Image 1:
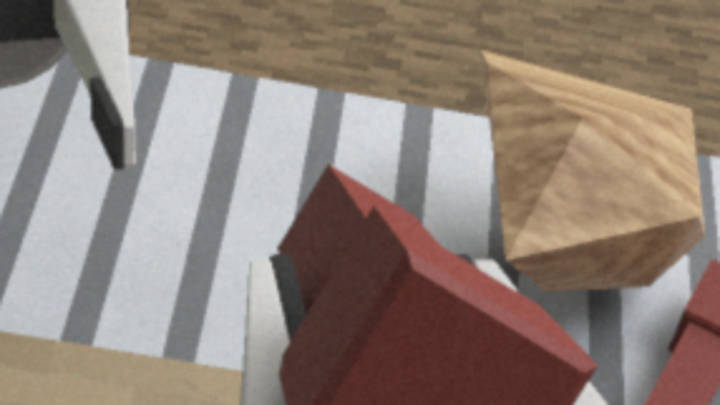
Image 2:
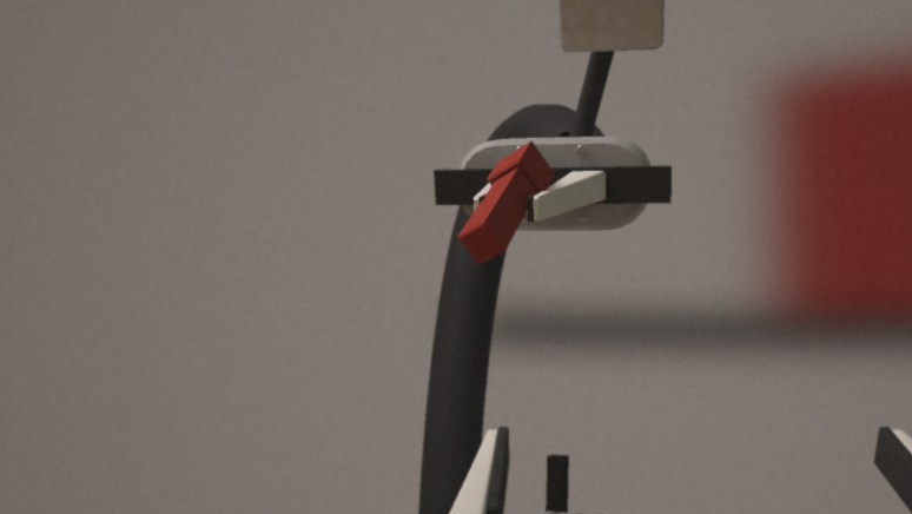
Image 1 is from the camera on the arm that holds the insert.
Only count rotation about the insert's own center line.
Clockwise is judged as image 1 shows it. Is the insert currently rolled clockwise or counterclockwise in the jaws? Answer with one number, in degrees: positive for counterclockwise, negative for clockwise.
-31

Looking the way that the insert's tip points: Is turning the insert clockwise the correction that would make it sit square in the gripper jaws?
No

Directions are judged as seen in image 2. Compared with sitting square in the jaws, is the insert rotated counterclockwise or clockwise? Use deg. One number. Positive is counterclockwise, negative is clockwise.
31
